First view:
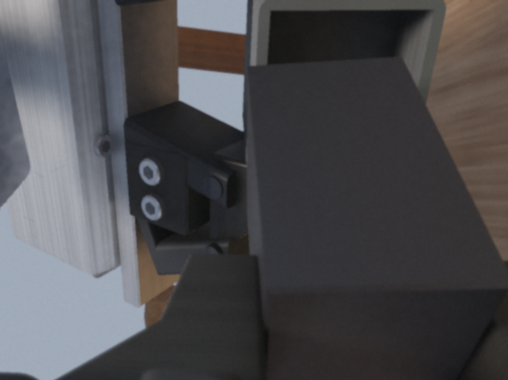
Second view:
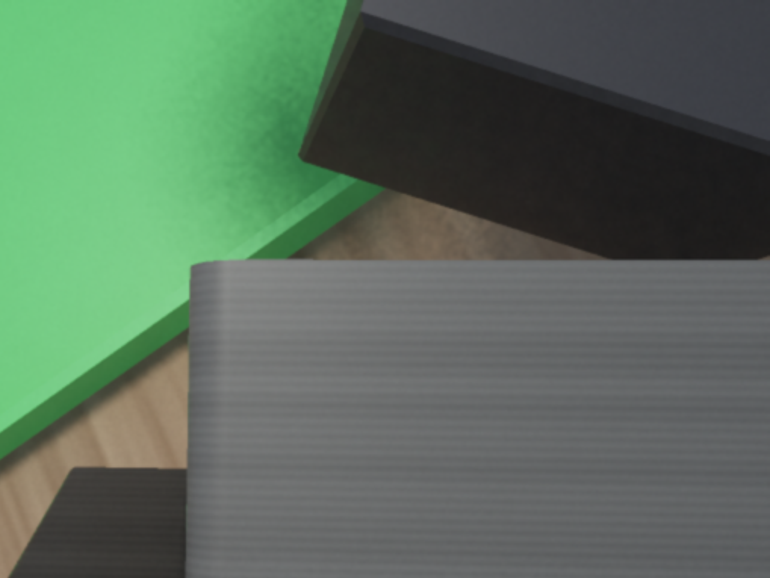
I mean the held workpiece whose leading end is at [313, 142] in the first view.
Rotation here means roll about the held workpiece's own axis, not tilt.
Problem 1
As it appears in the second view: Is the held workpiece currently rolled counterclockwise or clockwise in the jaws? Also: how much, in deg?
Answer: 3° clockwise
